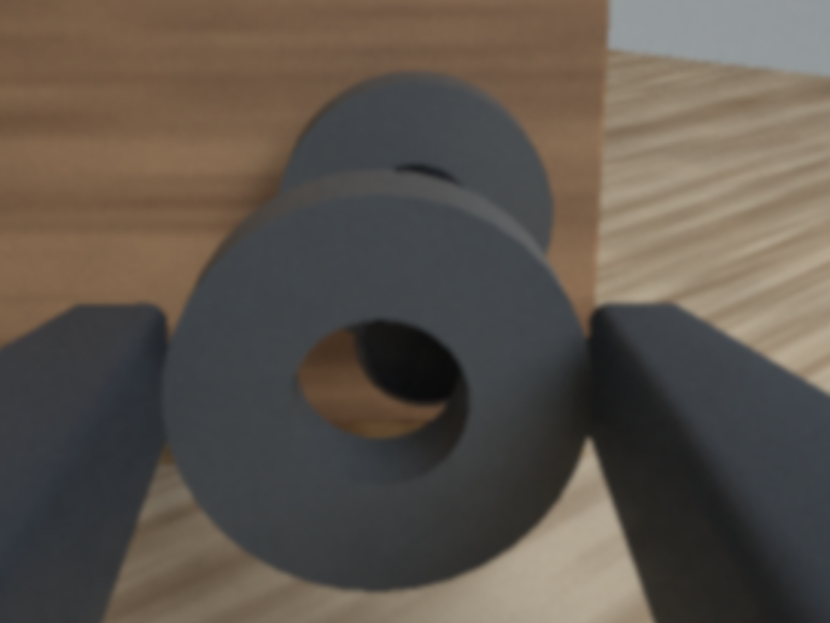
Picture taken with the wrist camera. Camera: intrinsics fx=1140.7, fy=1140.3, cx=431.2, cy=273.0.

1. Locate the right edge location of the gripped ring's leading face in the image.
[574, 351]
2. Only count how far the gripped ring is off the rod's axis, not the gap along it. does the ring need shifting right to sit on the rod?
yes
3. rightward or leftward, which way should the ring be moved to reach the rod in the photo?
rightward
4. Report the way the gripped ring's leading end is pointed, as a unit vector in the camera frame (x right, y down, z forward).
[-0.05, -0.30, 0.95]
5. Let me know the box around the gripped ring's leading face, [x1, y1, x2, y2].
[180, 171, 573, 535]
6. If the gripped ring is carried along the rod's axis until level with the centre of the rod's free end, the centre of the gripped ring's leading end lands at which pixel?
[379, 344]
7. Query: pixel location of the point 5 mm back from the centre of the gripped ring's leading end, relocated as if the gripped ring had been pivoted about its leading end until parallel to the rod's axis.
[378, 385]
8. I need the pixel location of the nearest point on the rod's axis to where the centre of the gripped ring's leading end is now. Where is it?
[430, 361]
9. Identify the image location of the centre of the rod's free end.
[428, 343]
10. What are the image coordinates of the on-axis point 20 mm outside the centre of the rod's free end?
[439, 441]
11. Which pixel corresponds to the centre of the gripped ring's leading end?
[379, 362]
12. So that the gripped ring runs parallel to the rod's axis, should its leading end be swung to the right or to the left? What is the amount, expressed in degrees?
Right, 1°
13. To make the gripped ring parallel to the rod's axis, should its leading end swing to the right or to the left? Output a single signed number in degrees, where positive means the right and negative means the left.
1
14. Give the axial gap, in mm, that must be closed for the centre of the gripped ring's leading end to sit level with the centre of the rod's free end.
4.2 mm
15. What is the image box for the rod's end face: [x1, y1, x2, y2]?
[363, 282, 493, 402]
